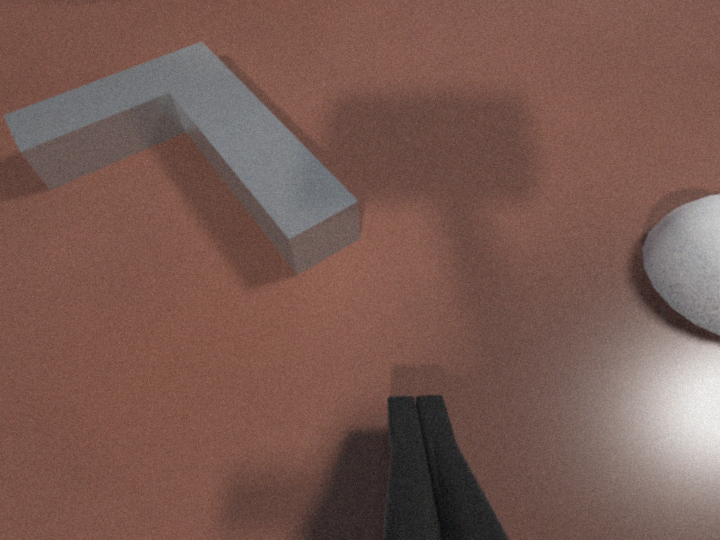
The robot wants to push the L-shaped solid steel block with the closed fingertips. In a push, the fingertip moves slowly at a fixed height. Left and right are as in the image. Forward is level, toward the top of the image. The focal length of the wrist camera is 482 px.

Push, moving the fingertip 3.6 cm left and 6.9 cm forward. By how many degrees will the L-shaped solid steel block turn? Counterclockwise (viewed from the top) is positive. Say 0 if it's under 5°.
6

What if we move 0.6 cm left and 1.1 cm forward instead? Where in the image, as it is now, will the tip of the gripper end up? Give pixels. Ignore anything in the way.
(383, 366)
